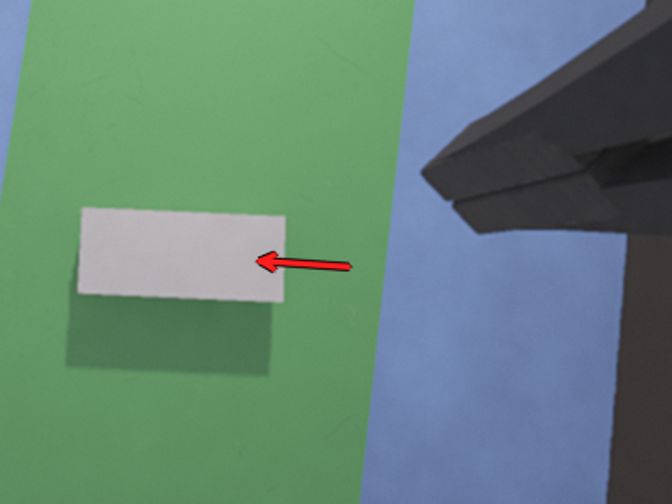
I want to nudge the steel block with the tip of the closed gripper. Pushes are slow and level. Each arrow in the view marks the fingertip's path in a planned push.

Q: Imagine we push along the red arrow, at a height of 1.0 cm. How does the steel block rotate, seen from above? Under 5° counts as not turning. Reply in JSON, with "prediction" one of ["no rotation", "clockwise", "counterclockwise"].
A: {"prediction": "no rotation"}

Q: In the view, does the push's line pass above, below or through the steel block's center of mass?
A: Through it

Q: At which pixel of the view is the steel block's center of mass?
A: [180, 255]

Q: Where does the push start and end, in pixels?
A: From [348, 266] to [260, 260]
